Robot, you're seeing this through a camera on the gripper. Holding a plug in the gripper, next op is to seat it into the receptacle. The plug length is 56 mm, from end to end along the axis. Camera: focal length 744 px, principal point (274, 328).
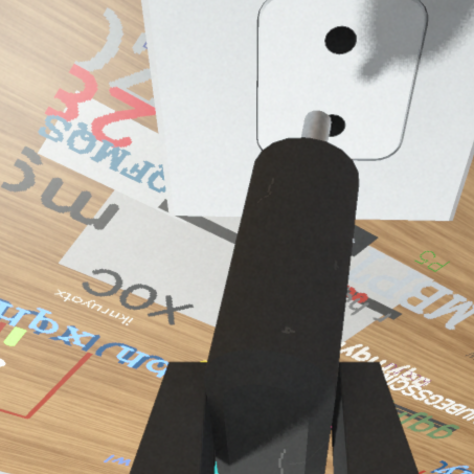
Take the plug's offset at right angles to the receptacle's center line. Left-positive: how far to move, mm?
-4.5 mm
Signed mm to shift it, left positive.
-4.5 mm
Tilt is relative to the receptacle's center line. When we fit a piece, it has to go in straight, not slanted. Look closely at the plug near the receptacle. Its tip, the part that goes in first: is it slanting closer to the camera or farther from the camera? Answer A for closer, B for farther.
B
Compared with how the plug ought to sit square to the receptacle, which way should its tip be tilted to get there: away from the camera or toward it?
Toward it
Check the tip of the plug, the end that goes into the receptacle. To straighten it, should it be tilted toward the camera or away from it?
Toward the camera
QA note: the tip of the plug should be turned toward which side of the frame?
Left
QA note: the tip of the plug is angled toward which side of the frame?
Right
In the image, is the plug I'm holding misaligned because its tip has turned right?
Yes
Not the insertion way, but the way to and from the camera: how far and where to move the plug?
0.9 mm closer to the camera
